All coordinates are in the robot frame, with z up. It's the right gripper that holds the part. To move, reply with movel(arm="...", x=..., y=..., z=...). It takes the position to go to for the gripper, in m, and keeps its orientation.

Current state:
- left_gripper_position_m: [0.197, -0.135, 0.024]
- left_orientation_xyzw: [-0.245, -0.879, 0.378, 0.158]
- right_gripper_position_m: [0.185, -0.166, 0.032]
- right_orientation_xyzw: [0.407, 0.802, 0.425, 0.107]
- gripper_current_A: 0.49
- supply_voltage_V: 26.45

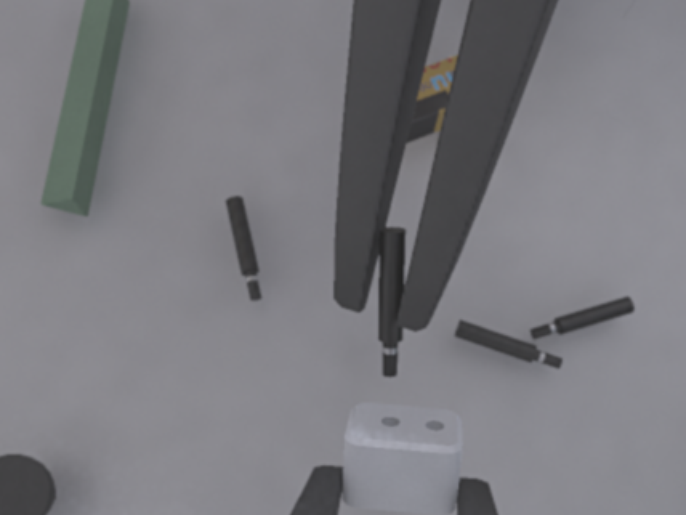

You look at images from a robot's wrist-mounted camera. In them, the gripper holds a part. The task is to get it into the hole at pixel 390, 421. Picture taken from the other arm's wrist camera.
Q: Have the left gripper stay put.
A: movel(arm="left", x=0.197, y=-0.135, z=0.024)
